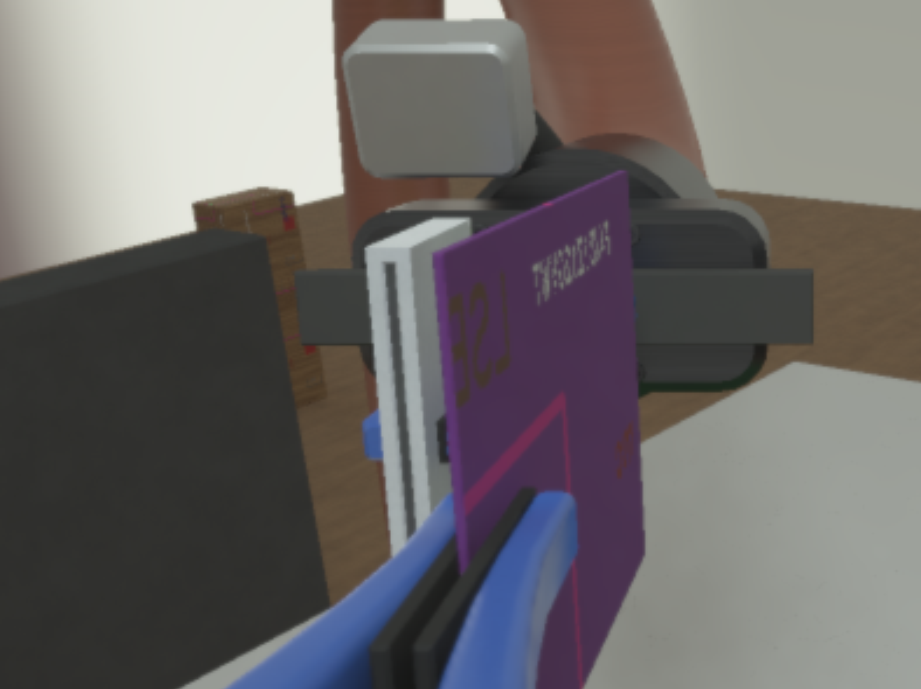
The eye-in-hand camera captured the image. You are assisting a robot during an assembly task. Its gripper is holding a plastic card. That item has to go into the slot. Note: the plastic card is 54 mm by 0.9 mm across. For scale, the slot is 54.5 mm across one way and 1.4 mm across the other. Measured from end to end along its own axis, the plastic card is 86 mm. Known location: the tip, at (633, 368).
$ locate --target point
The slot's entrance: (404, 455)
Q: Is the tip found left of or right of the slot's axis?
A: right
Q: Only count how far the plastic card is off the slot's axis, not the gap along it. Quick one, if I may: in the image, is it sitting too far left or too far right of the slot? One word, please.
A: right
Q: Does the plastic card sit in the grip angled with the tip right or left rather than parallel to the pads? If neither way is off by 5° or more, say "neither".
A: neither
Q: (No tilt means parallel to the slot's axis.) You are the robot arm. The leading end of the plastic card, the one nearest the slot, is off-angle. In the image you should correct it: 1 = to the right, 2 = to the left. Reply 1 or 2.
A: 2
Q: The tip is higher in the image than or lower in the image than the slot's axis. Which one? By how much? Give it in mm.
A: higher, 13 mm
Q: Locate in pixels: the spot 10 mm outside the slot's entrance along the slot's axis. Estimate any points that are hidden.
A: (384, 474)
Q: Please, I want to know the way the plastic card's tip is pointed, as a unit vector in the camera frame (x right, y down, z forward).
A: [0.05, -0.28, 0.96]
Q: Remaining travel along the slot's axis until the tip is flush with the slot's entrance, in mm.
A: 3 mm
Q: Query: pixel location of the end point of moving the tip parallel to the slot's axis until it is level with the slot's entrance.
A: (636, 364)
